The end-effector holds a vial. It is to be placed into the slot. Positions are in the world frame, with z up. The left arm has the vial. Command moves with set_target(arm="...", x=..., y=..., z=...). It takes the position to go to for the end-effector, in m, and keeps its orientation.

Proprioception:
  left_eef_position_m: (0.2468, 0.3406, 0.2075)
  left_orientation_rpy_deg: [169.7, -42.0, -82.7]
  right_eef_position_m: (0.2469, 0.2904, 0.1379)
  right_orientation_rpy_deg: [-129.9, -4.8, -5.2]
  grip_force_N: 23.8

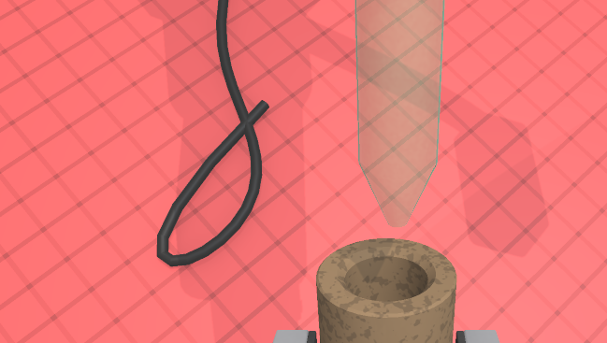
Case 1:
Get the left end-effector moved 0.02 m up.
set_target(arm="left", x=0.2468, y=0.3406, z=0.2275)
